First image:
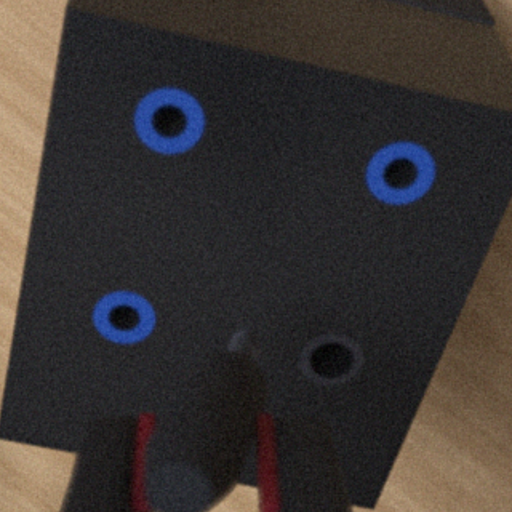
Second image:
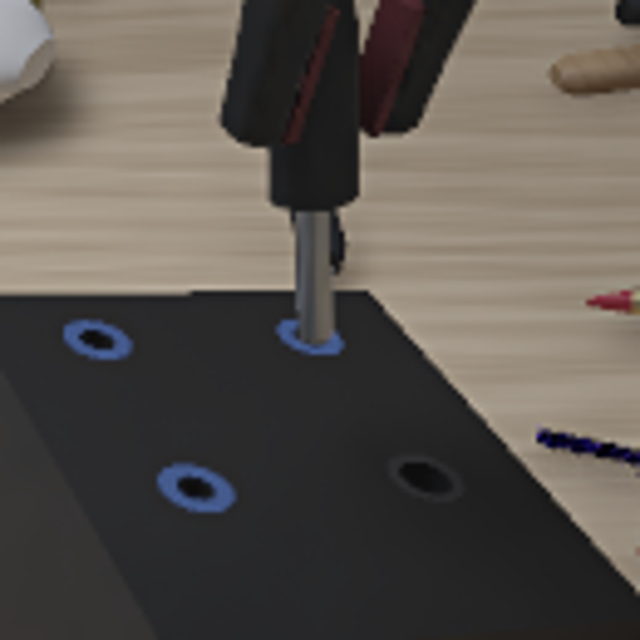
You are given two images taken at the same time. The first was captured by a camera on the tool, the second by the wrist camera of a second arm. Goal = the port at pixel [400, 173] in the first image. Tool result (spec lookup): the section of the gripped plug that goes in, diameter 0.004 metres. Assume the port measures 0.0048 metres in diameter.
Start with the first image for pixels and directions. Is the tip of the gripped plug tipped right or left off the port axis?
right

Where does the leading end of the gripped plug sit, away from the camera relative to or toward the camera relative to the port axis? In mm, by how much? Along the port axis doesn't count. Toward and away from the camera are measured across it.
away, 14.0 mm

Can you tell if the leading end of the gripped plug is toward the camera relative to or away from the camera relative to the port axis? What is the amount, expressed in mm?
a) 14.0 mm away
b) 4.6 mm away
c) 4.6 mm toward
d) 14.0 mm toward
a

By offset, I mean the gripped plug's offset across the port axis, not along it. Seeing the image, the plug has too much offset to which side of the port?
The left

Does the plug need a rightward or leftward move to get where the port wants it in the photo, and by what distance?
Rightward, 23.0 mm

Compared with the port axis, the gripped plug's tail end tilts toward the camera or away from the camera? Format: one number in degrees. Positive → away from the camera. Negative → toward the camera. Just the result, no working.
-17

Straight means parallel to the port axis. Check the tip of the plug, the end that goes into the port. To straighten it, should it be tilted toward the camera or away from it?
Toward the camera
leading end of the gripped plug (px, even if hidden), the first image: (248, 340)
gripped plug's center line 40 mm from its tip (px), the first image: (188, 470)
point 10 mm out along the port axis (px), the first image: (410, 209)
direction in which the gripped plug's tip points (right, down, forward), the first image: [0.18, -0.33, 0.93]
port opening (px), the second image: (310, 337)
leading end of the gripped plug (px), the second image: (314, 341)
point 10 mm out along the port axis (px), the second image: (332, 273)
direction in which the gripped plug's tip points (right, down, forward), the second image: [0.10, 0.88, 0.47]
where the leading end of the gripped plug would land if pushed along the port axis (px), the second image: (280, 436)
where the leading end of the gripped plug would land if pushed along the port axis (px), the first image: (247, 285)

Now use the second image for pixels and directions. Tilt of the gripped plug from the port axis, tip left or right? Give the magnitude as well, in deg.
right, 18°

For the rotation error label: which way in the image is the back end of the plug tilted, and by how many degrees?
Left, 18°

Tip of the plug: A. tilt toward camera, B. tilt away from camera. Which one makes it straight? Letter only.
B

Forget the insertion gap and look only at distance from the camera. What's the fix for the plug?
Move it away from the camera.

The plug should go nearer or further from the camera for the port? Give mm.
Further, 26.9 mm.
